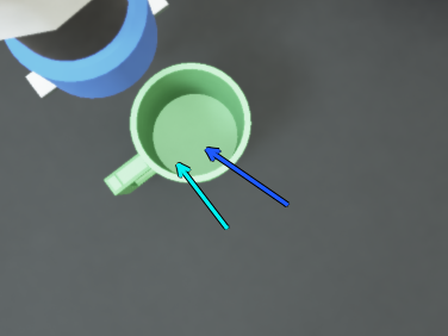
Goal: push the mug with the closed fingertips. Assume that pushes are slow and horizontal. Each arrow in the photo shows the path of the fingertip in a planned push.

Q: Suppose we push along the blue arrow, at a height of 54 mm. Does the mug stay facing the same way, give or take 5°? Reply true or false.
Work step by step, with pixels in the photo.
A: The push goes from (286, 204) to (207, 149).
In the photo, it goes mostly left.
The center of mass is at (186, 136).
The push's line passes through the center of mass.
Pushing left, through the center of mass, slides it with almost no turn.
Answer: true
